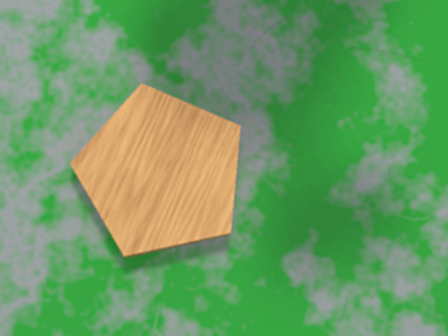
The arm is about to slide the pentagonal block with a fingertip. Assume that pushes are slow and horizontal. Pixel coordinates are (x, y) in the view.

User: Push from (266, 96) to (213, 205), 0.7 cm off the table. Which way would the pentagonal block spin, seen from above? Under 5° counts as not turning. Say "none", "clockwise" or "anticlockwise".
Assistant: clockwise
